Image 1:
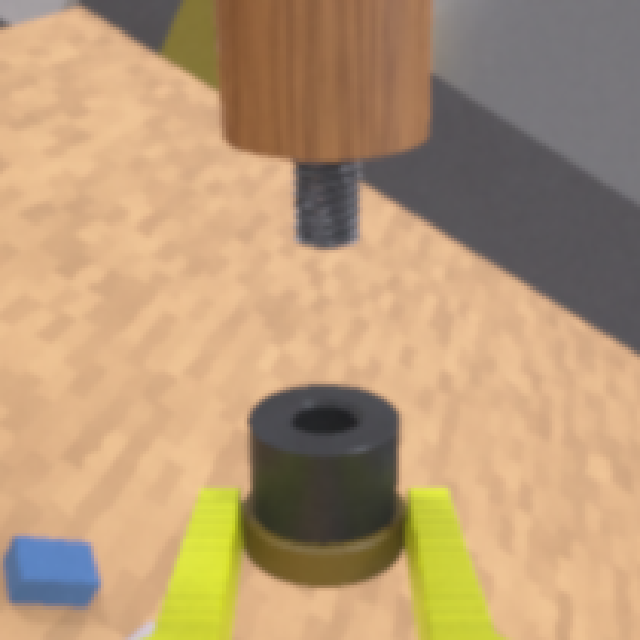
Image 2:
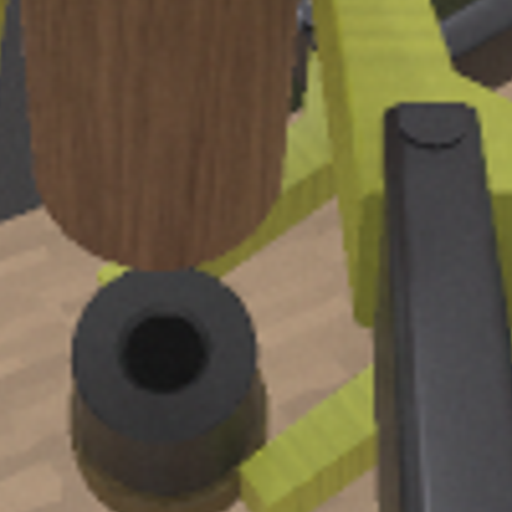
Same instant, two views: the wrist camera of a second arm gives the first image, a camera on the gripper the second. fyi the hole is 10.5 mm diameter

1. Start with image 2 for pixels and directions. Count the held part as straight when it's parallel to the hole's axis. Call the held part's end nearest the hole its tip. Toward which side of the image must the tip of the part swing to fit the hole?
Right

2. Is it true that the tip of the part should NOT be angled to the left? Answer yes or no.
yes
